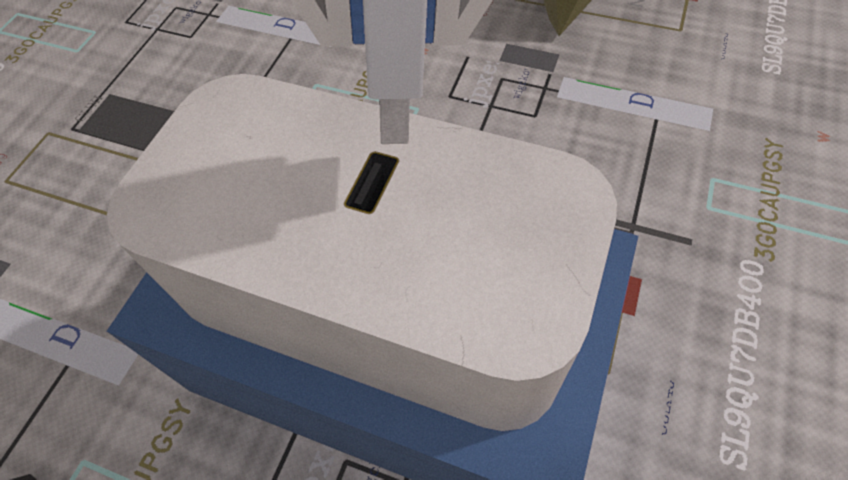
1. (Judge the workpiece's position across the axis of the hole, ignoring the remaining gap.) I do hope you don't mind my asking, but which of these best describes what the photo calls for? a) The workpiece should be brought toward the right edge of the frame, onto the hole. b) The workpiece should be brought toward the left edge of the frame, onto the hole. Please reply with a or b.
b

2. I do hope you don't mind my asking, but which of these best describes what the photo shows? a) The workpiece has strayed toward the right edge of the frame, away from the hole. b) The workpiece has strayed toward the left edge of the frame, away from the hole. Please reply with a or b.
a

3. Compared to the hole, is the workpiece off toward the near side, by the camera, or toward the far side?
Toward the far side, 2 mm.

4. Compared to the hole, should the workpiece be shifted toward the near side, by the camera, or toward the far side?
Toward the near side, 2 mm.

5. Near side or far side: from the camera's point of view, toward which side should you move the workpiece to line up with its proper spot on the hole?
Near side

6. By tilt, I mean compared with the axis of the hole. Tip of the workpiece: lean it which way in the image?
Right

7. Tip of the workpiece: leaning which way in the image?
Left

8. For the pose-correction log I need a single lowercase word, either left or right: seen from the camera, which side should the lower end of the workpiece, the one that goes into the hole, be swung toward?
right

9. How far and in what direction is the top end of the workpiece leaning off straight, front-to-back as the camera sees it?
2° away from the camera

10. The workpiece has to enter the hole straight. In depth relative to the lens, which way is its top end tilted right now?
Away from the lens

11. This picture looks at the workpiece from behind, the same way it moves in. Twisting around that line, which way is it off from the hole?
Counterclockwise.
